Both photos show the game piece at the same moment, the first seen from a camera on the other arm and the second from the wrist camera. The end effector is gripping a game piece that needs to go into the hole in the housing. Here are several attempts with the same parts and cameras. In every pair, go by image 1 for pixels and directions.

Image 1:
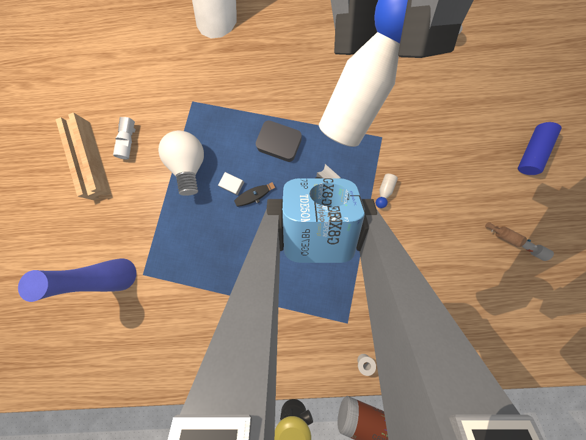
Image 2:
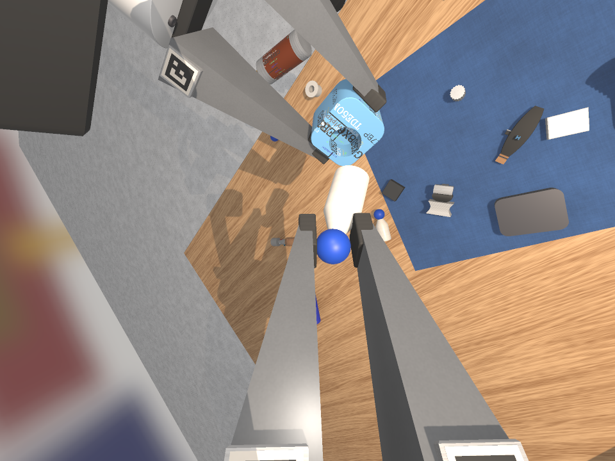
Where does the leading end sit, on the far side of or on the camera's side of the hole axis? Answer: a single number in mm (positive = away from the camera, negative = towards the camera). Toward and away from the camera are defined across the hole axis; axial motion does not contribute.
5.6

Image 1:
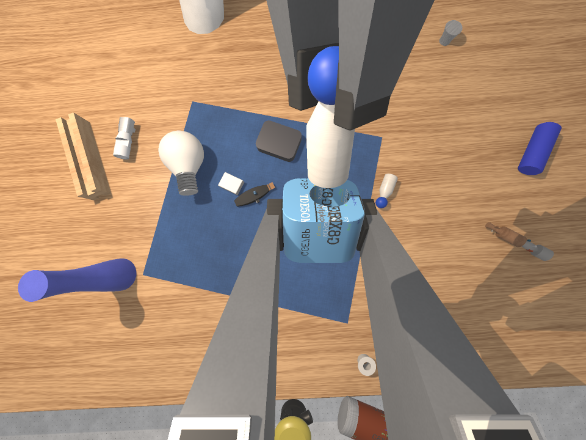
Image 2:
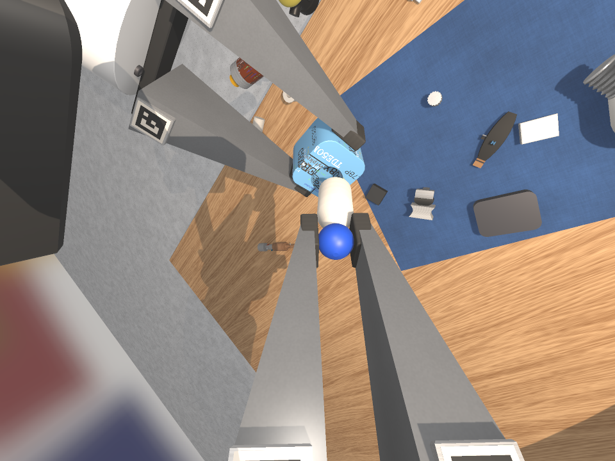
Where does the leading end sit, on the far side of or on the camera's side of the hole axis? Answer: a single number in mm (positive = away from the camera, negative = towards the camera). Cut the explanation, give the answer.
4.2

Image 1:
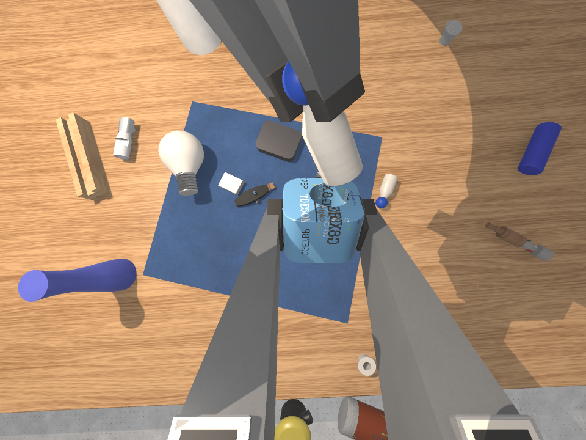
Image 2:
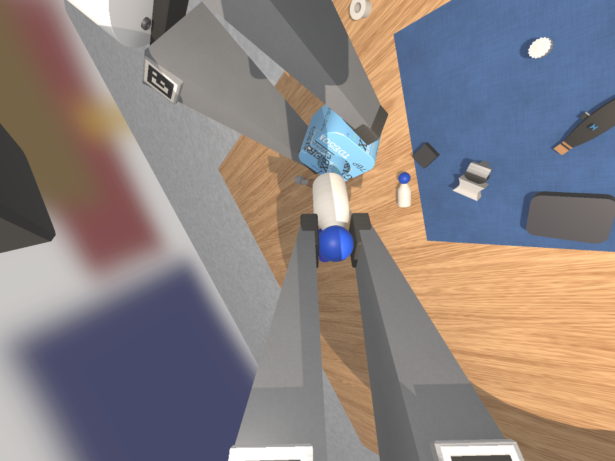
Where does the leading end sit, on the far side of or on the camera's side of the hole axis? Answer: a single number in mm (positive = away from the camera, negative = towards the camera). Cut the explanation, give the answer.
4.8

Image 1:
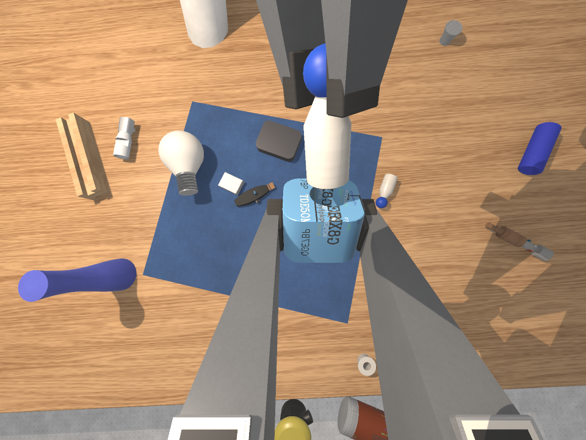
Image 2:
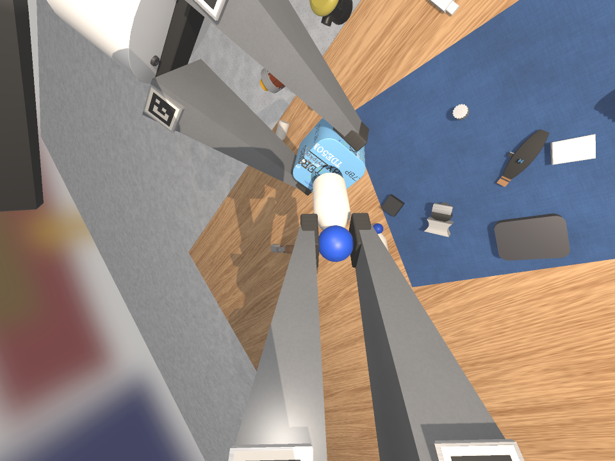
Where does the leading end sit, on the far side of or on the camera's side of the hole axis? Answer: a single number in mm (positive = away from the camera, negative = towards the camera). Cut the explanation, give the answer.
0.6
